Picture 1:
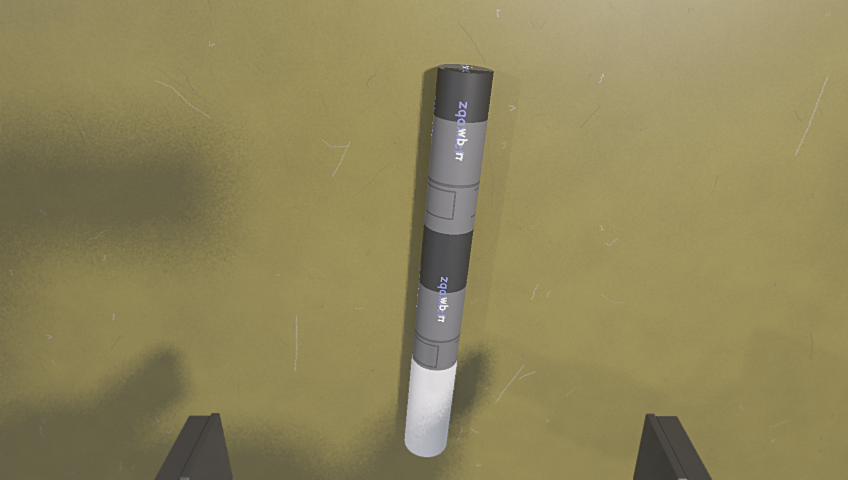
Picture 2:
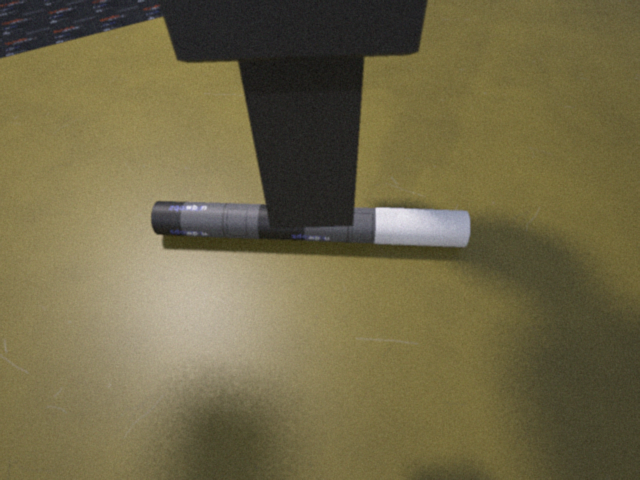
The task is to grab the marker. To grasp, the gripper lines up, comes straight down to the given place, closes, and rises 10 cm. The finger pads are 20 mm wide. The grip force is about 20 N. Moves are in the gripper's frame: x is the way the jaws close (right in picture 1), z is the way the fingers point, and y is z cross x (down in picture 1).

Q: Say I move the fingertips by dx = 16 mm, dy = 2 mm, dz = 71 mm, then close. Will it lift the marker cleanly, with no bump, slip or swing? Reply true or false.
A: true

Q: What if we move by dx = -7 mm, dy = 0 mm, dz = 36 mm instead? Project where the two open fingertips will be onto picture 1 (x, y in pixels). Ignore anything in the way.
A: (244, 350) and (572, 350)

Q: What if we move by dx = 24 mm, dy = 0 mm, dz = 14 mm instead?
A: (339, 404) and (716, 405)

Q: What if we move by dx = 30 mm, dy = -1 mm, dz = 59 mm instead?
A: (377, 306) and (670, 305)

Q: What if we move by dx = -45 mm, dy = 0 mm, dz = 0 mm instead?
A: (32, 445) and (440, 445)

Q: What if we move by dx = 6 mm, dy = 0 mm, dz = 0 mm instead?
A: (254, 445) and (665, 446)

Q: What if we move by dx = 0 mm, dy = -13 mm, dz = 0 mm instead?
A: (217, 399) and (647, 399)

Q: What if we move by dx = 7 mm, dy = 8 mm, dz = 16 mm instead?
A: (280, 421) and (642, 421)
